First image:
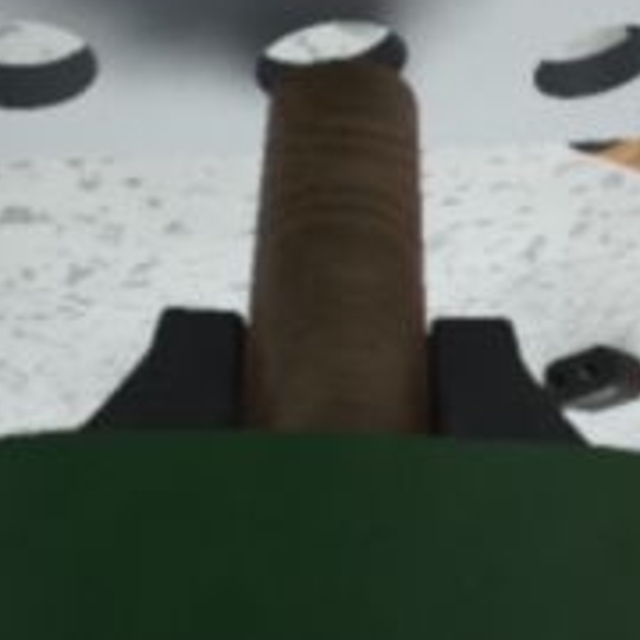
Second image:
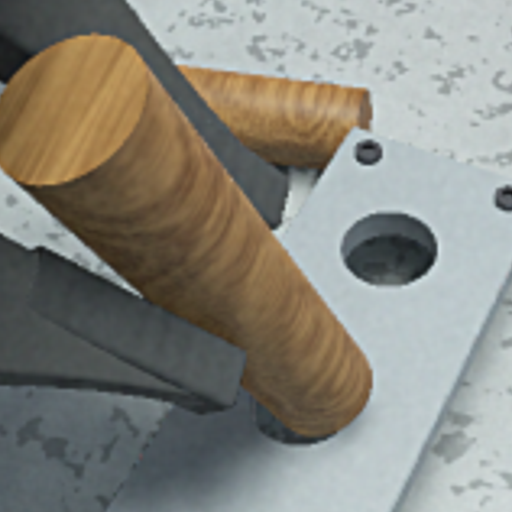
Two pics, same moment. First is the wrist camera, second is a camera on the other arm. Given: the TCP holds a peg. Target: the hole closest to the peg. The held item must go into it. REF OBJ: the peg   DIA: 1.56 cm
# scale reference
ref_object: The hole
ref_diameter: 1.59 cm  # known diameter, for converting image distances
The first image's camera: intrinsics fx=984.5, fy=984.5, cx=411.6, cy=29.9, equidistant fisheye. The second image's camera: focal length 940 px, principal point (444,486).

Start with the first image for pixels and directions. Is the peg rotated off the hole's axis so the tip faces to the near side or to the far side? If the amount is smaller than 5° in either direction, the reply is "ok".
Far side

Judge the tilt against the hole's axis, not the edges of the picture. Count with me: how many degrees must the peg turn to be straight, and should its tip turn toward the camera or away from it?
15 degrees, toward the camera.

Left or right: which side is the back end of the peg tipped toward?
Left

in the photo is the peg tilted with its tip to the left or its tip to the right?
right

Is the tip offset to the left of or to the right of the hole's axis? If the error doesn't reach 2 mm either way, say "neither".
neither

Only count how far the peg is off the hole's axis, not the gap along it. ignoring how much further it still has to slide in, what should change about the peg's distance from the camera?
make it closer

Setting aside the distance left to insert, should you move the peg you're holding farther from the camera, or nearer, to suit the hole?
Nearer
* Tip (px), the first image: (343,111)
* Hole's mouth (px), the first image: (332,67)
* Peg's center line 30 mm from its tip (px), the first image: (335,371)
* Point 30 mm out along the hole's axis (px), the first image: (386,351)
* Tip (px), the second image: (322,386)
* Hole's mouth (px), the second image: (302,399)
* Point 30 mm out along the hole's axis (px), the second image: (274,266)
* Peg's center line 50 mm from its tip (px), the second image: (131,178)
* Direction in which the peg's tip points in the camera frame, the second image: [0.25, 0.31, 0.92]
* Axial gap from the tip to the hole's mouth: 4 mm
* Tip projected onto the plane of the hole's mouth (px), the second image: (324,399)
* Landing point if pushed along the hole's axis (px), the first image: (337,82)
